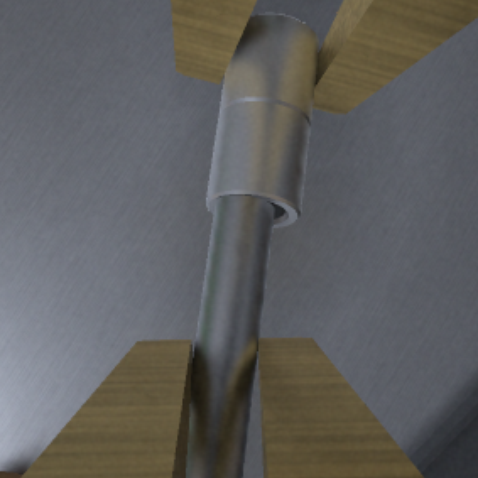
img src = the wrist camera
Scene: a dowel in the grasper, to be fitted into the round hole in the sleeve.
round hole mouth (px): [252, 212]
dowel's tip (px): [245, 207]
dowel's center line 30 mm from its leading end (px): [216, 421]
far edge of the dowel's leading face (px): [244, 217]
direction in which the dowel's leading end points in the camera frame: [0.12, -0.95, 0.27]
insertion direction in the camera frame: [0.12, -0.95, 0.27]

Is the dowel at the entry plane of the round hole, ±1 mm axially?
yes
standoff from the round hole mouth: 0 mm
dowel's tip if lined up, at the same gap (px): [252, 213]
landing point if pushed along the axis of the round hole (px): [245, 206]
